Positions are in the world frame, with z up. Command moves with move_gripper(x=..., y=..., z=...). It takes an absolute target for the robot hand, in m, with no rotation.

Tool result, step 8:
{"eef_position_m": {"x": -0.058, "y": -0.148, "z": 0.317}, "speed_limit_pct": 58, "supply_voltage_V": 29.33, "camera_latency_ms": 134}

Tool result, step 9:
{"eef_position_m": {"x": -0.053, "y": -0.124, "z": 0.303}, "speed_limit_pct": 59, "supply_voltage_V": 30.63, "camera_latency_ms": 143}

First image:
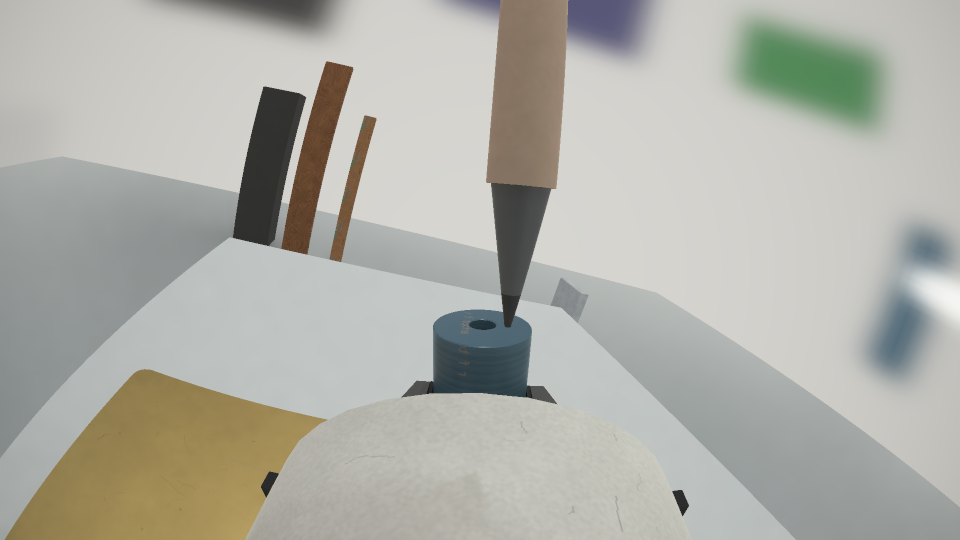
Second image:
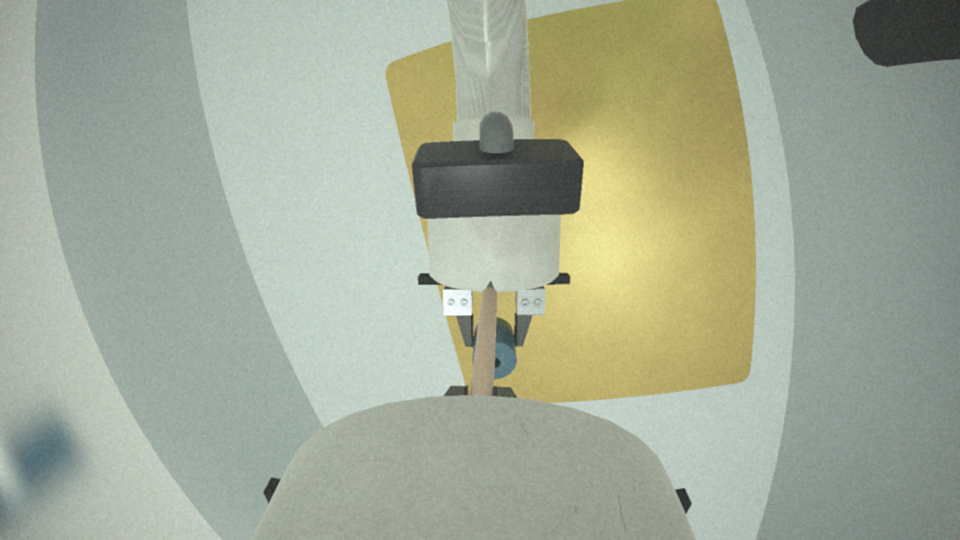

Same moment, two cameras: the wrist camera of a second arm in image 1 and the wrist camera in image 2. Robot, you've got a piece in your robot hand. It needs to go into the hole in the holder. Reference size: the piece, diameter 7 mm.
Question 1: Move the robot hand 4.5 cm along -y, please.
move_gripper(x=-0.053, y=-0.169, z=0.303)
